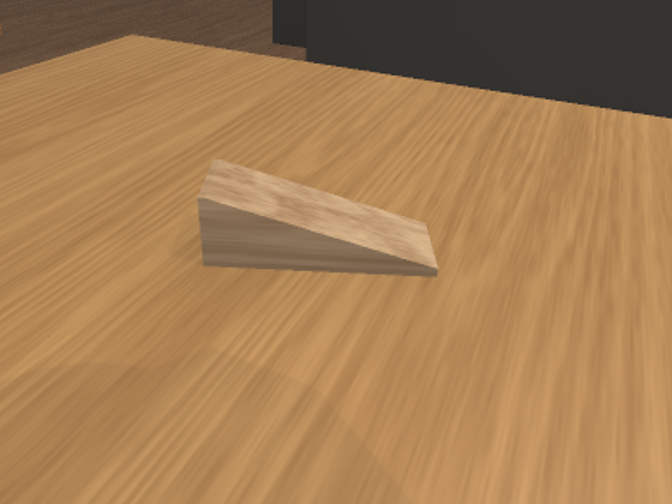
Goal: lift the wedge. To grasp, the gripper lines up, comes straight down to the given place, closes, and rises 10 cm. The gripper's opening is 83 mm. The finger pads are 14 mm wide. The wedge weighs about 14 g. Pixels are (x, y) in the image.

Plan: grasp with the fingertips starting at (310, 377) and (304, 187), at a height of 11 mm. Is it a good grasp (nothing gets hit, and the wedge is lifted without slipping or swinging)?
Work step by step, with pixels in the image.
Way in: clear.
The fingers overlap it by 6 mm from their tips.
Width at the pads: 24 mm
Once gripped, the pads press on it head-on.
Weight: about 14 g
Center of mass: (291, 224), 4 mm horizontally from the middle of where it's gripped
The pads can hold that.
Answer: Yes
